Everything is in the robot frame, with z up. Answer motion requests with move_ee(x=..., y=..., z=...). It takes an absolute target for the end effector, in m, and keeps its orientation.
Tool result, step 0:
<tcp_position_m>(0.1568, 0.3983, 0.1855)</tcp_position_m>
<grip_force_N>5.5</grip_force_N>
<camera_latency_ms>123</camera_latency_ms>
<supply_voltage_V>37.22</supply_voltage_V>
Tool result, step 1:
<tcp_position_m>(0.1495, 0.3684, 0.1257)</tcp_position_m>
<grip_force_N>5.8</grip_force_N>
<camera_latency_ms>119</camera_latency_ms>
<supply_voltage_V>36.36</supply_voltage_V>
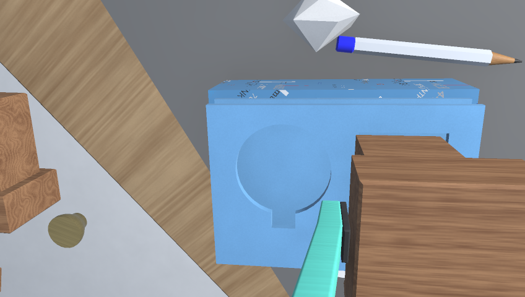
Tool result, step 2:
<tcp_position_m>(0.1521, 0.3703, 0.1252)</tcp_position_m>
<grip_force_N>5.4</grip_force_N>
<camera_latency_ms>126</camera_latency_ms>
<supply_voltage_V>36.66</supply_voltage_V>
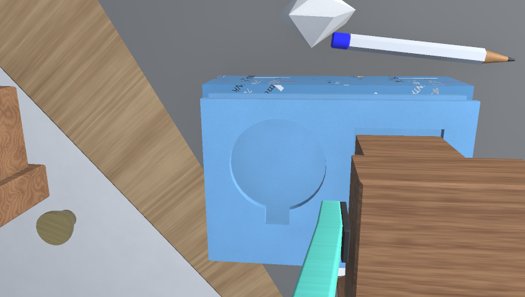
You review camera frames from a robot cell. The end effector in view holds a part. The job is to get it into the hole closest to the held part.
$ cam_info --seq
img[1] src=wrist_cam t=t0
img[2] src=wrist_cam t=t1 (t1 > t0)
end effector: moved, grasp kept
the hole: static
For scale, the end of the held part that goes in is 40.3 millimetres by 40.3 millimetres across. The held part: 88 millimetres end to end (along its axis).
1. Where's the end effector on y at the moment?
0.3703 m
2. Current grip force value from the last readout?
5.4 N
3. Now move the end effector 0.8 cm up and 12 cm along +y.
move_ee(x=0.1521, y=0.4903, z=0.1332)
